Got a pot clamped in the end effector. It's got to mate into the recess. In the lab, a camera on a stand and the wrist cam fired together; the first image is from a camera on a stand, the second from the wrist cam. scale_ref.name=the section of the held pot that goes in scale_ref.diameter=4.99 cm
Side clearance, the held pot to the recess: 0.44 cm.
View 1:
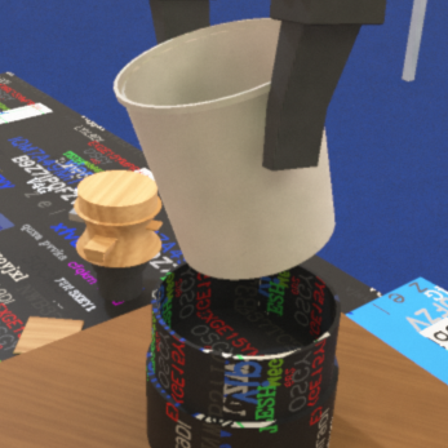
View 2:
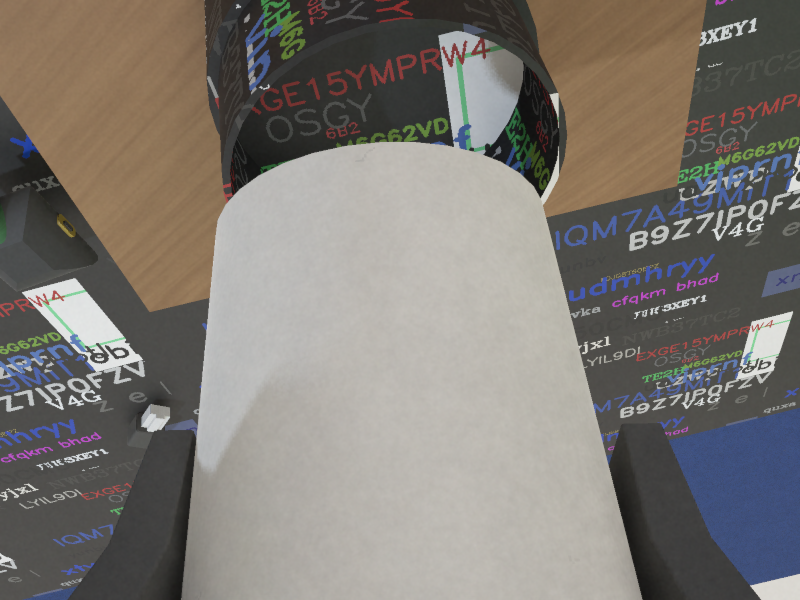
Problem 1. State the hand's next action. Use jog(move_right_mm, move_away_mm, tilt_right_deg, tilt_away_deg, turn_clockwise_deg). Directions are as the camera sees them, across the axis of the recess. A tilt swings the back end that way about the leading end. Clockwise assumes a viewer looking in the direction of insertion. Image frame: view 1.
jog(-2.1, -8.6, 15, 3, 0)
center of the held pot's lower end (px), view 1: (257, 232)
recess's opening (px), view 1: (245, 299)
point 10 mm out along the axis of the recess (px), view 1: (247, 274)
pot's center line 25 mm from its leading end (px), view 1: (240, 164)
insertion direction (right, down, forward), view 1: [-0.02, 0.86, 0.50]
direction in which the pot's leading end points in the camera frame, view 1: [0.25, 0.82, 0.51]
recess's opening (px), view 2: (398, 175)
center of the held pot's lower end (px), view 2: (381, 238)
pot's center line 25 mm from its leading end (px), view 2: (393, 393)
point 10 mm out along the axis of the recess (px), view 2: (408, 215)
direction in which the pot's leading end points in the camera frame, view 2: [-0.08, -0.91, 0.42]
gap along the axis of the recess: 21 mm
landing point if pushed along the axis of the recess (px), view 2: (362, 151)
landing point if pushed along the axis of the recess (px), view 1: (253, 285)
